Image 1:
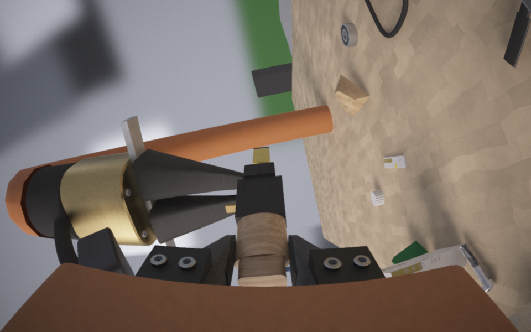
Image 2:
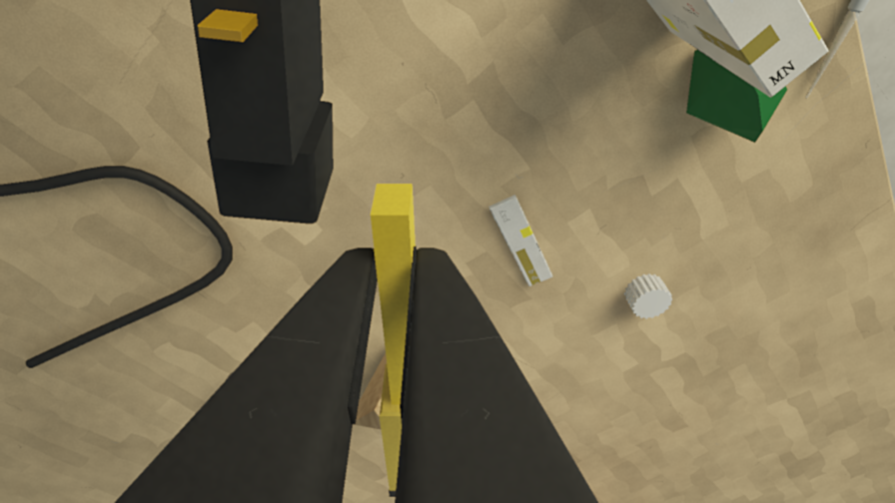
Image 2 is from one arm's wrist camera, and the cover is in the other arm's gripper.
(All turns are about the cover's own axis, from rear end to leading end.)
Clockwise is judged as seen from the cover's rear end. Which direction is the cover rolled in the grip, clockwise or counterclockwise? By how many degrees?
counterclockwise, 6°

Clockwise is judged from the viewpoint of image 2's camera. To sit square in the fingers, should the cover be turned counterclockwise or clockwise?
clockwise

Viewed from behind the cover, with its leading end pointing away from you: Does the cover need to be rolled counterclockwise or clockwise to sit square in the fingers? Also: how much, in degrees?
clockwise, 6°

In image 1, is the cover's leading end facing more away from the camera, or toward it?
away

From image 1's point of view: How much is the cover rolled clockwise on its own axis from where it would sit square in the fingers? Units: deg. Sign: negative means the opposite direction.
-6
